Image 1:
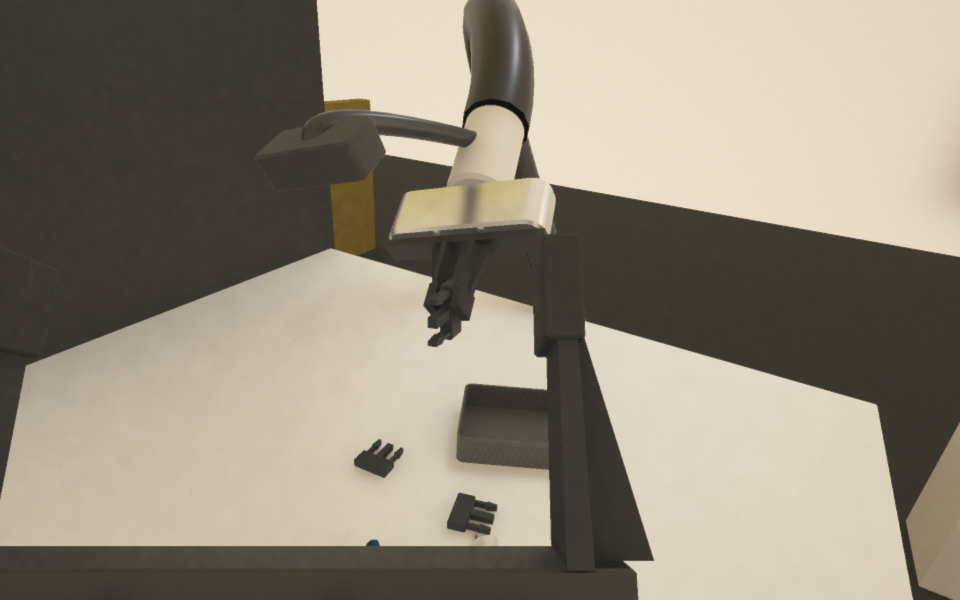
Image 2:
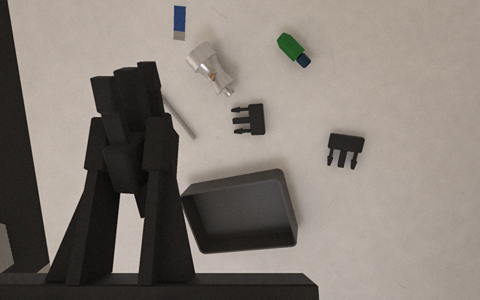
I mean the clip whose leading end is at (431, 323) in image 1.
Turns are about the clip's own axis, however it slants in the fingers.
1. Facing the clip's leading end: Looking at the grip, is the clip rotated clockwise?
yes
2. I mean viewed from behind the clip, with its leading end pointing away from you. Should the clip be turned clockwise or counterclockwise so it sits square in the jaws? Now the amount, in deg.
9 degrees clockwise
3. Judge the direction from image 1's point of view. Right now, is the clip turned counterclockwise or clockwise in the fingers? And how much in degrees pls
9 degrees clockwise
